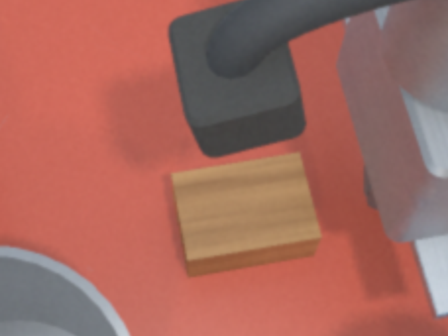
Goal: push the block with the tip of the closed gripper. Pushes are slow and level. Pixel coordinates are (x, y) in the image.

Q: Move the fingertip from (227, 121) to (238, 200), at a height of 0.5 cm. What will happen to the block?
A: It slides along with almost no turn.
